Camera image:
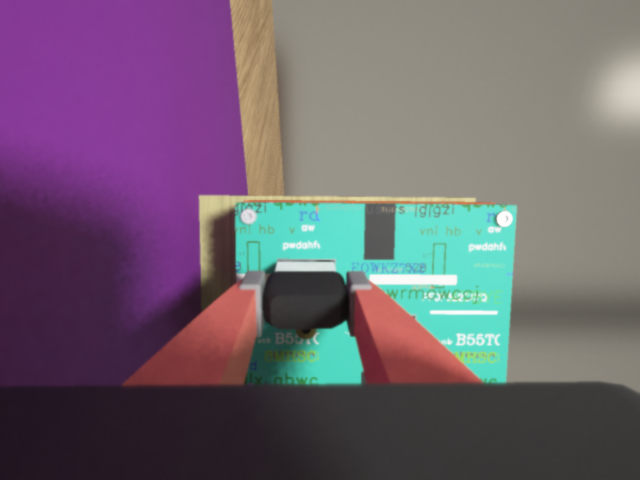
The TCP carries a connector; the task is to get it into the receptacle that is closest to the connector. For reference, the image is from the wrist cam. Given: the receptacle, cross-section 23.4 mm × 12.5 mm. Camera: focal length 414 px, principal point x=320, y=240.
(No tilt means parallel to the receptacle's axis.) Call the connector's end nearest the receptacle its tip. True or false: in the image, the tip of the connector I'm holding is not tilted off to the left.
False
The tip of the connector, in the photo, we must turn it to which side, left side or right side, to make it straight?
right
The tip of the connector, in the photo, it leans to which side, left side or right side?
left
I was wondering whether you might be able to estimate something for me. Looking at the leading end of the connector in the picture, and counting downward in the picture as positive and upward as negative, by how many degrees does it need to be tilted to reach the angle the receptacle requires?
+6°
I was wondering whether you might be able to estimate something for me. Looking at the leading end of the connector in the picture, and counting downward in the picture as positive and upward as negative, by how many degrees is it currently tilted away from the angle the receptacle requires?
-6°
